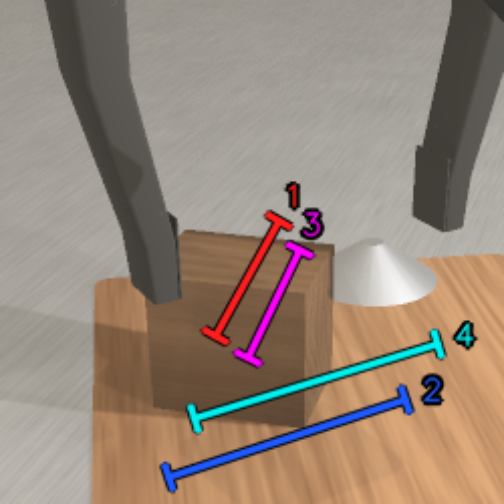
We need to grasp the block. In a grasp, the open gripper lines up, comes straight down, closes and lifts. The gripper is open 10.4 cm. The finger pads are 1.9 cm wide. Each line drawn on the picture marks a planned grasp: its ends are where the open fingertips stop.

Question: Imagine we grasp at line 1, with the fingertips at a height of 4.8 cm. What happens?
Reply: It's held firmly, and lifts cleanly.
